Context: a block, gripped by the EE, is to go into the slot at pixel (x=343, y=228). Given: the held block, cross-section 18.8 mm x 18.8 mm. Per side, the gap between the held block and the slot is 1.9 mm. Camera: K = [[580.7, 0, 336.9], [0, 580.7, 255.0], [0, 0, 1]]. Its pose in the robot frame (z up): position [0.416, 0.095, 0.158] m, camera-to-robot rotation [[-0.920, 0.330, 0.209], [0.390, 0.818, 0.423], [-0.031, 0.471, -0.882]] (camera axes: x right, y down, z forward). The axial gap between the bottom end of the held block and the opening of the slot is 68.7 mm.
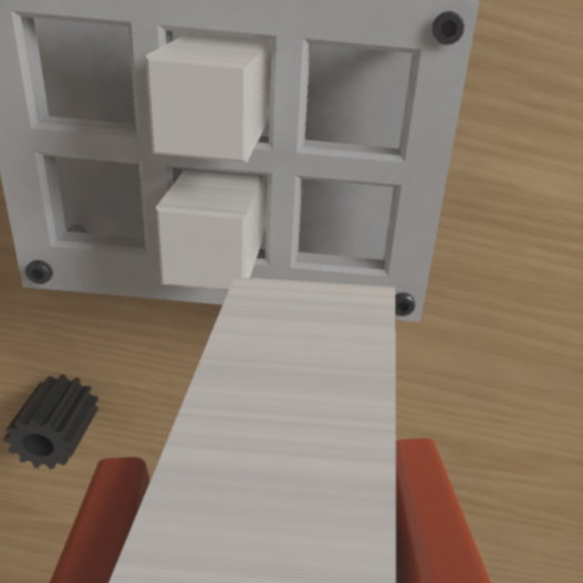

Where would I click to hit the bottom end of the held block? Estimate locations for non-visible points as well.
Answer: (314,340)
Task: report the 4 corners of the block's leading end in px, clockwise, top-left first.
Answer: (241,278), (388,288), (380,394), (250,384)
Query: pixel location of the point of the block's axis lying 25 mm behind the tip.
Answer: (282,522)
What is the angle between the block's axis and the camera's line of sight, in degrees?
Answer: 41°
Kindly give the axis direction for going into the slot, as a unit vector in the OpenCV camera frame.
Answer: [0.03, -0.47, 0.88]
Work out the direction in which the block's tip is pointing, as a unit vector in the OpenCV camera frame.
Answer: [0.08, -0.54, 0.84]
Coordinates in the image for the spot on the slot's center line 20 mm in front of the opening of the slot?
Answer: (341,268)
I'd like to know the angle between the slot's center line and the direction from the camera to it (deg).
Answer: 25°
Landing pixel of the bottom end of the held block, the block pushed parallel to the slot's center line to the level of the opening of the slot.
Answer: (334,161)
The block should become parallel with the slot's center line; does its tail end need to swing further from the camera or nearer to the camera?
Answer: nearer
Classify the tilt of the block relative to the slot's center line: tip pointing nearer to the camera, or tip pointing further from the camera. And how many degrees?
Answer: nearer, 5°
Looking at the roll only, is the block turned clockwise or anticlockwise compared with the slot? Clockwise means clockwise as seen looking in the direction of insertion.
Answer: anticlockwise
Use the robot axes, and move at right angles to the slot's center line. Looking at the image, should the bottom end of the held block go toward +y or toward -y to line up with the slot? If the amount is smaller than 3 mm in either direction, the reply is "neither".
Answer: +y
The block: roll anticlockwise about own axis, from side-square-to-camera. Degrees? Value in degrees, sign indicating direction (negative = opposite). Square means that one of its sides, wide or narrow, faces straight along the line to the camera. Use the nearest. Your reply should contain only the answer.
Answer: 8
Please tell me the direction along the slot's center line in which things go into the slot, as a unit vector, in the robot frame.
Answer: [0.00, 0.00, -1.00]
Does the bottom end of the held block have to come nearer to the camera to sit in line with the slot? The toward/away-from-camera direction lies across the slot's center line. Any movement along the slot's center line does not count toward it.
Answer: no
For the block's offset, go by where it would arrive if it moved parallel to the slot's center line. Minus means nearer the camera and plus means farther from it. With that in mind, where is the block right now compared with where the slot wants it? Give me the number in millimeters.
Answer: -16.8 mm
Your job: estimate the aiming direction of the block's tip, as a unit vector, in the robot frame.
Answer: [-0.08, -0.05, -1.00]
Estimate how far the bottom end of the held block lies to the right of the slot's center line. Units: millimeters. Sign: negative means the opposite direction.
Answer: -3.4
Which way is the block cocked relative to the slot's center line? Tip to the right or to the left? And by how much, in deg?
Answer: right, 3°
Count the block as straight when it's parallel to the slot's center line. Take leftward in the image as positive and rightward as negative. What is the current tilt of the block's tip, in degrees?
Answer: -3°
